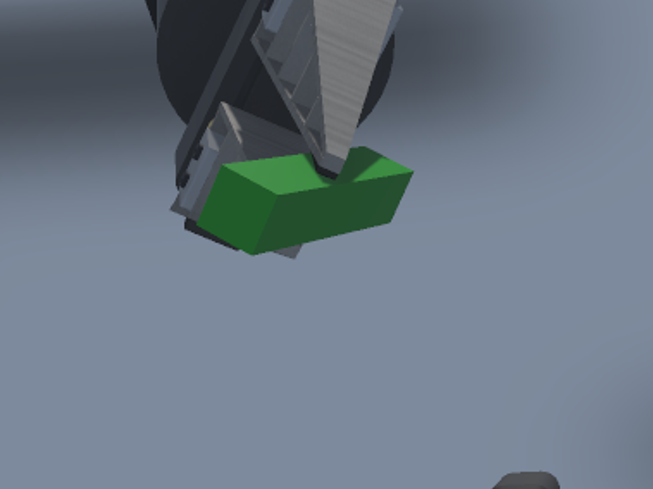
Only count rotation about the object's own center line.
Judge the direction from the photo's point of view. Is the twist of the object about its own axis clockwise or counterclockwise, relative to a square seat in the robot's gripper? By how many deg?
Counterclockwise, 4°
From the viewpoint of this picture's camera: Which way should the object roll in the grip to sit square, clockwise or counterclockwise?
Clockwise
